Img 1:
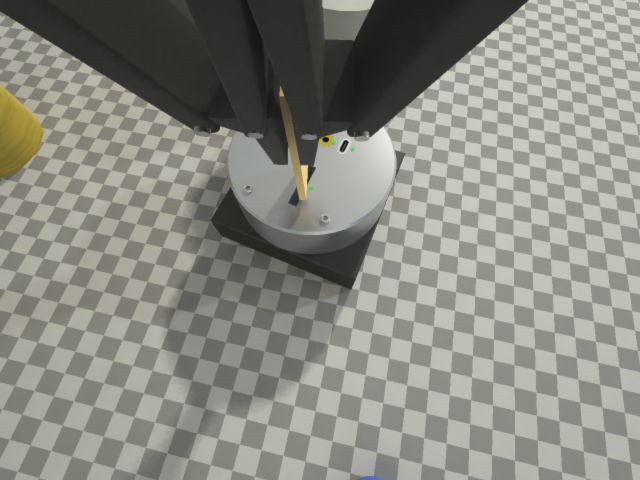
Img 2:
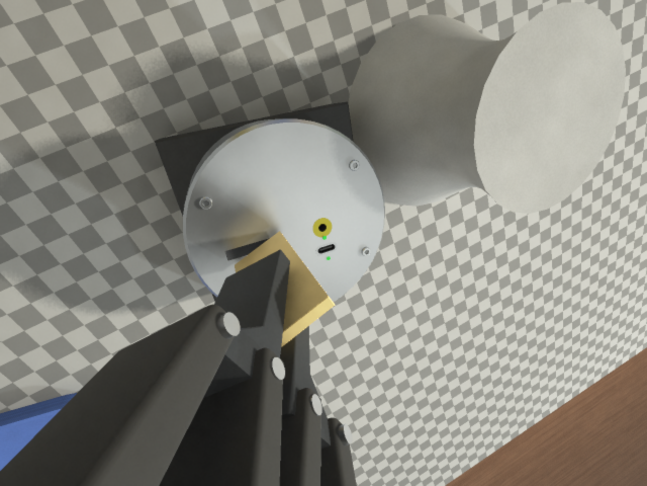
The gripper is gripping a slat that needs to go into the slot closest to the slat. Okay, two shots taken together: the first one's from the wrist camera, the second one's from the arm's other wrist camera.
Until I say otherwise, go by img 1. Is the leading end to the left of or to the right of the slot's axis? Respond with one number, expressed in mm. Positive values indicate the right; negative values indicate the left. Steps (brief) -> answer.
Leading end at (303, 179), slot at (302, 184)
Gap along the axis ≈ 3.6 mm
Pushed straight in, it lands at (304, 183)
Its miss has a component of 1.9 px to the right
Scale that way ≈ 1.86 px/mm
Offset = 1.9 / 1.86 = 1.0 mm
Answer: 1.0
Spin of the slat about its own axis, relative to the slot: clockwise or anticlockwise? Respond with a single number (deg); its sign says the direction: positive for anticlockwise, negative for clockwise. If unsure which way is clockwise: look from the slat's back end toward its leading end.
22
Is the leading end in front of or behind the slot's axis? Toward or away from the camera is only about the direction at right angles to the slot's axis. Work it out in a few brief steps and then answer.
Img 1: leading end at (303, 179), slot at (302, 184)
Img 2: leading end at (259, 250), slot at (255, 247)
Let g be the gap along the axis, d the offset away from img 1's camera, and s the offset to the right in img 1
s ≈ 1.0 mm
In img 1 it looks 2.6 mm out along the axis: 0.52 g + 0.85 d = 2.6
In img 2 it looks 1.9 mm out along the axis: 0.37 g - 0.36 d + 0.85 s = 1.9
Solving: g = 3.6 mm, d = 0.8 mm
Answer: behind
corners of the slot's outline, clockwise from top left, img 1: (308, 164), (316, 167), (296, 206), (287, 203)
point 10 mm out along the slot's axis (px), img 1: (301, 174)
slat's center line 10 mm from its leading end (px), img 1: (302, 168)
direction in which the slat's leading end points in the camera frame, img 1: [0.04, 0.39, 0.92]
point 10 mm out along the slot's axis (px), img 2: (258, 255)
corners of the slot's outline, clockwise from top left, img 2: (224, 251), (281, 234), (284, 244), (228, 260)
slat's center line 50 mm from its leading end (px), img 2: (281, 301)
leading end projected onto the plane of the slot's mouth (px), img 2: (258, 247)
